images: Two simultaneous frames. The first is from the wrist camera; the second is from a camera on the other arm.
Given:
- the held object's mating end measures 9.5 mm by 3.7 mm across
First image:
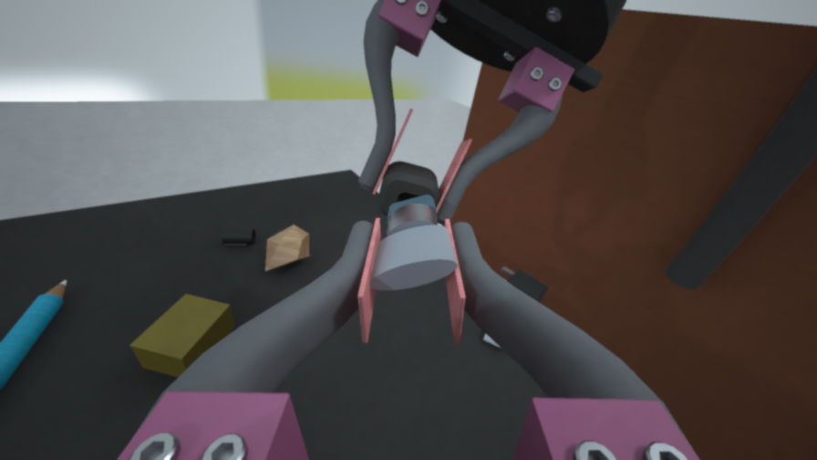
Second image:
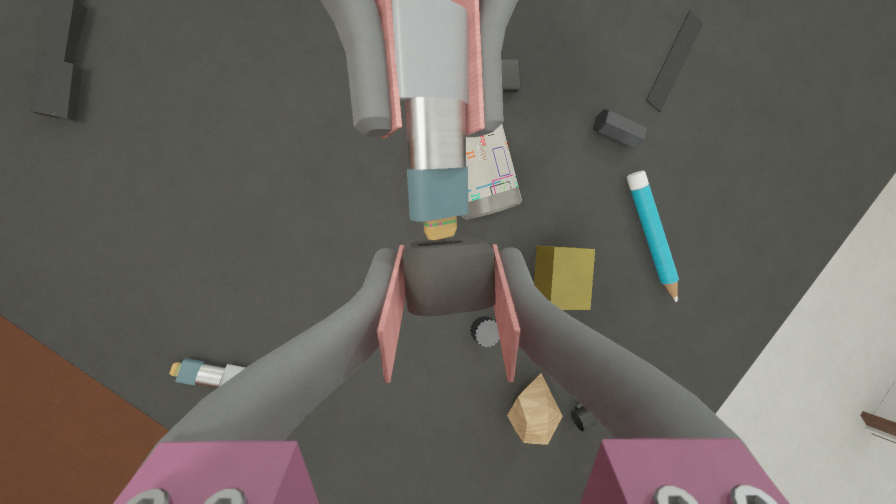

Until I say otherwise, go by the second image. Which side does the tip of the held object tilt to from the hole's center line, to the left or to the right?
left
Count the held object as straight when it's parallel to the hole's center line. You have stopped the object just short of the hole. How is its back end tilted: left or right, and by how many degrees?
Right, 2°
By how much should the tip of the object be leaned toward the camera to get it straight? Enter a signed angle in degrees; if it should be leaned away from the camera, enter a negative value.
6°
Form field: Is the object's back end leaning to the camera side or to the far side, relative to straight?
The back end leans 6° to the camera side.
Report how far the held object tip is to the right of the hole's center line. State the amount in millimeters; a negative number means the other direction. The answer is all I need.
+0.3
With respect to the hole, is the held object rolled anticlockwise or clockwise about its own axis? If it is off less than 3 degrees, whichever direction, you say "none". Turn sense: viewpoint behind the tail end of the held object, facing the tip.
anticlockwise
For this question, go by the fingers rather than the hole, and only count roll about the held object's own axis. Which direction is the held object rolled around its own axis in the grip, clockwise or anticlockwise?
anticlockwise
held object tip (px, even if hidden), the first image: x=411, y=202
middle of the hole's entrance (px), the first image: x=412, y=201
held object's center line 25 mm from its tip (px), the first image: x=412, y=228
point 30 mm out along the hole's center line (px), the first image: x=411, y=242
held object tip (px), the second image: x=441, y=236
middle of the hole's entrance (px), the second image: x=440, y=243
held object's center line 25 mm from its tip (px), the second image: x=437, y=134
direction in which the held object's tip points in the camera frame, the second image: [0.03, 0.96, 0.27]
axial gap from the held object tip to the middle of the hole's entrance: 1.6 mm
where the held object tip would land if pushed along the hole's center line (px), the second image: x=441, y=243
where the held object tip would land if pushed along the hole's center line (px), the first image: x=411, y=201
